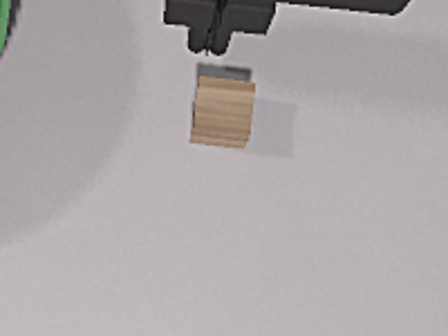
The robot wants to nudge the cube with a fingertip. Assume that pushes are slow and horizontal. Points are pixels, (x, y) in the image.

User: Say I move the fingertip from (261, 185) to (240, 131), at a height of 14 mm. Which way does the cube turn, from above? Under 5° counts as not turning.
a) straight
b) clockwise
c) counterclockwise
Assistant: c
